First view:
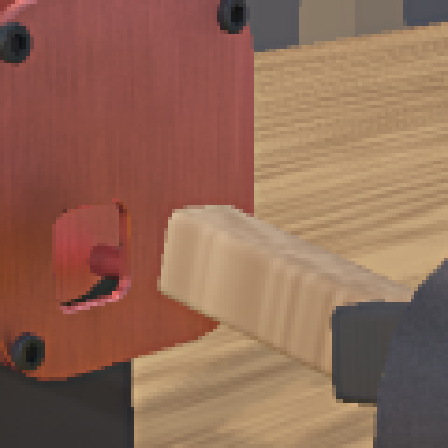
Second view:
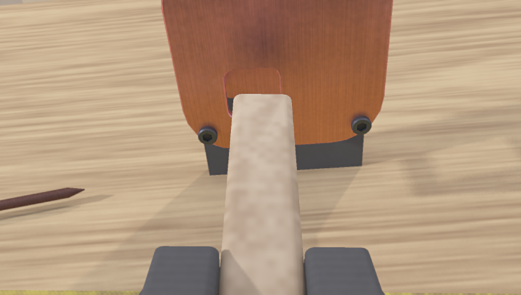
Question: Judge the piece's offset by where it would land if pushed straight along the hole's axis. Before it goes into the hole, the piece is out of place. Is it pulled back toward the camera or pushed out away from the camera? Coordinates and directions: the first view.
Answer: Pushed out
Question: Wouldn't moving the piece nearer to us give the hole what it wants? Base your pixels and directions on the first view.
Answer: Yes
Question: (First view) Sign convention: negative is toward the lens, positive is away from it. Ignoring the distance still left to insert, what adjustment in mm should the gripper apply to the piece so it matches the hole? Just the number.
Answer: -1.0
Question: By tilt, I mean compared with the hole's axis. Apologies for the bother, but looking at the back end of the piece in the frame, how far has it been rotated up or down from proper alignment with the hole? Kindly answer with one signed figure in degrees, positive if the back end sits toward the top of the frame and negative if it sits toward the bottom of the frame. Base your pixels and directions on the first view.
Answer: -8°
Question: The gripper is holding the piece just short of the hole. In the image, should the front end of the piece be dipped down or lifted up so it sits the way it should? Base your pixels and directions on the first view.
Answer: down
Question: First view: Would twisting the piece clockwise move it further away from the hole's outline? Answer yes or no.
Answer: Yes
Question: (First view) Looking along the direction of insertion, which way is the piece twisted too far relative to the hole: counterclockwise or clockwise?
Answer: clockwise
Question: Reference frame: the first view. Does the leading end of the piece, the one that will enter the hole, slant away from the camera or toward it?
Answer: toward
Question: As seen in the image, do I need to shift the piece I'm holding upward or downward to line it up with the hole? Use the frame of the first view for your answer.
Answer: downward
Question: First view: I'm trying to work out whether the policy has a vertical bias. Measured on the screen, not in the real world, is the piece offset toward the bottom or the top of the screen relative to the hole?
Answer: Top
